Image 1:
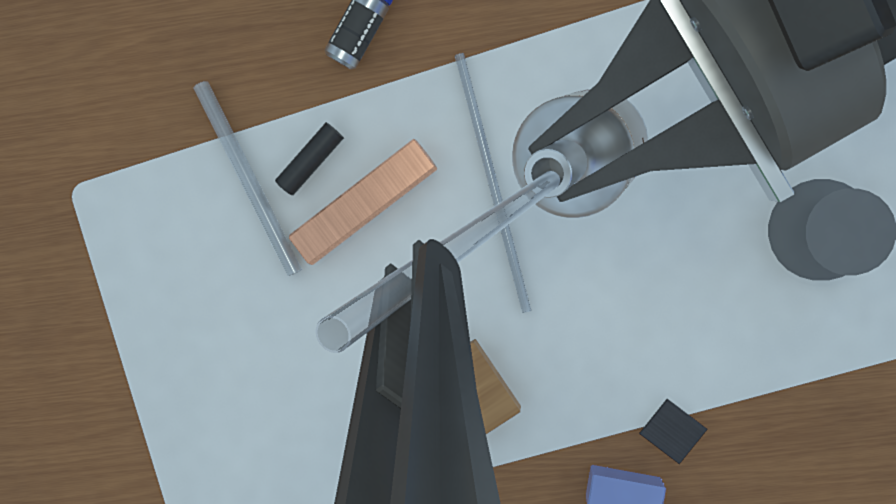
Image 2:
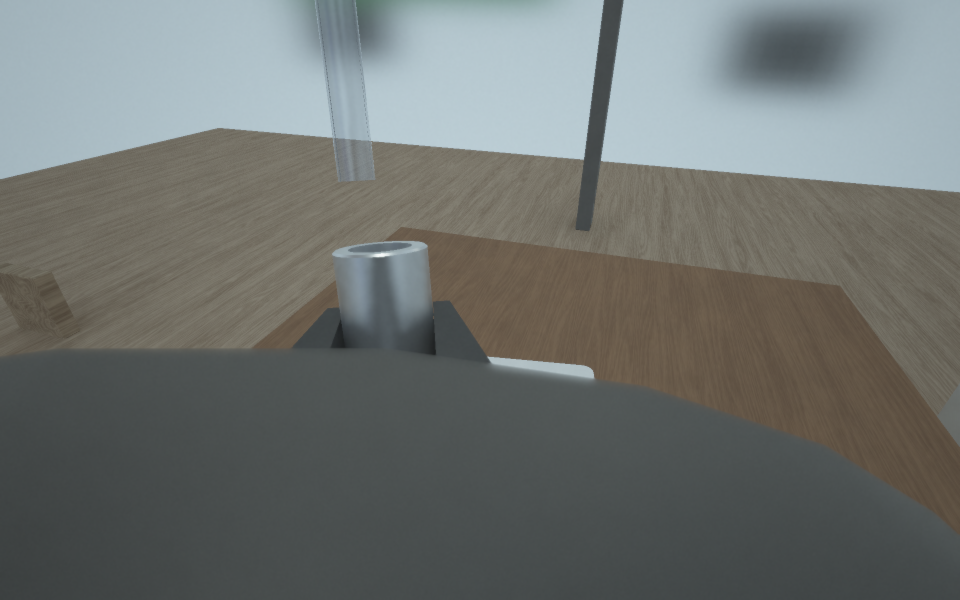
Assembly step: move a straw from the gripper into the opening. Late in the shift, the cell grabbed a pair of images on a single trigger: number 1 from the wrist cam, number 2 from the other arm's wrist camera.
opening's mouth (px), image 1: (547, 173)
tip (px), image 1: (550, 180)
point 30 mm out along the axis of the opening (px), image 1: (527, 187)
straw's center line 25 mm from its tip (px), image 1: (533, 192)
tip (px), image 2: (357, 180)
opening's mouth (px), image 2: (380, 247)
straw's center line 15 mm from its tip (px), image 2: (345, 82)
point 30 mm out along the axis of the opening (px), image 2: (359, 62)
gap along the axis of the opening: 1.2 cm
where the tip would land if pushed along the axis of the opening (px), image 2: (365, 250)
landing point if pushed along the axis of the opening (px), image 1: (558, 175)
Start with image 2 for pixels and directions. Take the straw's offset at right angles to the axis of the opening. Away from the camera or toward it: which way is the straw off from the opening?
toward
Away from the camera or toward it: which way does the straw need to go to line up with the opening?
away
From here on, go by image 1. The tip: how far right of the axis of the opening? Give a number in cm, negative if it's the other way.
0.4
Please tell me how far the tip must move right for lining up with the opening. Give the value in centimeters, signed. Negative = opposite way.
-0.4
